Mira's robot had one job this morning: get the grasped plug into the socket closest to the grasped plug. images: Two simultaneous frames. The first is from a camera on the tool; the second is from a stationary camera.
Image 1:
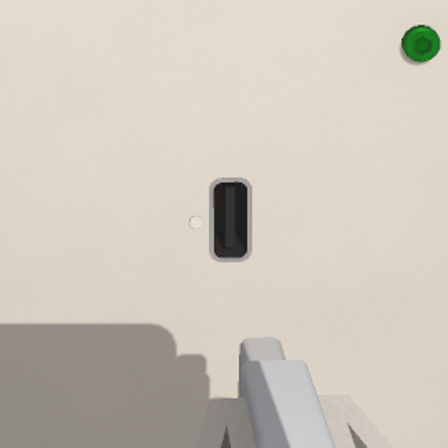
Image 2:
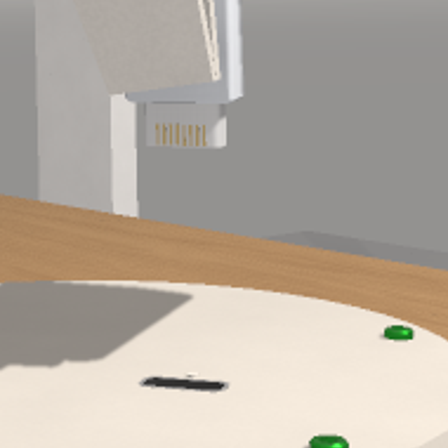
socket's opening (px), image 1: (230, 220)
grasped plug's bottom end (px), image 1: (258, 383)
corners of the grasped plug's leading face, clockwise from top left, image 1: (239, 336), (281, 335), (277, 428), (236, 429)
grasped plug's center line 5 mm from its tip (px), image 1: (266, 411)
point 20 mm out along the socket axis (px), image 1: (242, 295)
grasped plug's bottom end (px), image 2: (185, 146)
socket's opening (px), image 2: (183, 384)
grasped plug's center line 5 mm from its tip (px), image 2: (185, 116)
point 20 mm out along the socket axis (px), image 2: (181, 264)
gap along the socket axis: 39.7 mm
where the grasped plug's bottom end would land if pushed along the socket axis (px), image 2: (191, 384)
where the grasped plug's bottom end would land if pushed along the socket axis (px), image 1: (230, 213)
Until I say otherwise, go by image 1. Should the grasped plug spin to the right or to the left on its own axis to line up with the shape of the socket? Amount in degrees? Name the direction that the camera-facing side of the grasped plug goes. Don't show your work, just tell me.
left, 1°
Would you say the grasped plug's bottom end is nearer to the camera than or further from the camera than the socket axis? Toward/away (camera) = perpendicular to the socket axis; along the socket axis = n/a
nearer
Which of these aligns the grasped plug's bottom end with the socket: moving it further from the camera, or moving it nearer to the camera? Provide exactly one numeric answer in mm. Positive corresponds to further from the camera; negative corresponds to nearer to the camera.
1.2
